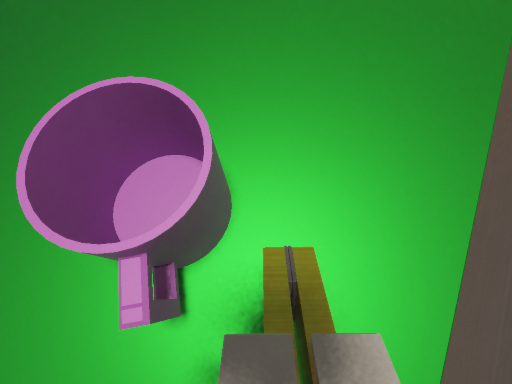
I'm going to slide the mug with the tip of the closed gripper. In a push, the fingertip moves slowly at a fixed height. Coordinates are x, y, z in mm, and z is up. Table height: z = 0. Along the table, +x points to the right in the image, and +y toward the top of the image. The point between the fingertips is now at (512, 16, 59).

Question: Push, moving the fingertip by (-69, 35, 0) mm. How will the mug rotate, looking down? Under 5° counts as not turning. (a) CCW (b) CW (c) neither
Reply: c

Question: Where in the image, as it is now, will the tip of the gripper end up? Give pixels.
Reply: (139, 188)

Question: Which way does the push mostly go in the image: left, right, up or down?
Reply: left

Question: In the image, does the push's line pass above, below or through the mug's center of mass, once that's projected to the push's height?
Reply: Through it

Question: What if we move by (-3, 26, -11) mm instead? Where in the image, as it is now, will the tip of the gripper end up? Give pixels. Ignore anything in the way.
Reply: (277, 212)

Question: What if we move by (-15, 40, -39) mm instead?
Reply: (254, 202)

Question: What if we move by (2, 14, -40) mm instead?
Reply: (284, 245)

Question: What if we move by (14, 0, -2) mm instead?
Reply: (319, 264)

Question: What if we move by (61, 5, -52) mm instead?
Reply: (381, 263)

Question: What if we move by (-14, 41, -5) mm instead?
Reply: (254, 179)

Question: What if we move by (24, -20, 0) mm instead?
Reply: (347, 315)
